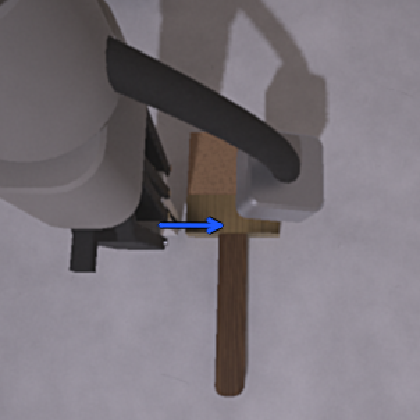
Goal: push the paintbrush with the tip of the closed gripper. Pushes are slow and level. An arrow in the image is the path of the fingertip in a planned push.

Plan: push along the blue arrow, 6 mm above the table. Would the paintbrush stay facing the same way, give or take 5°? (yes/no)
yes
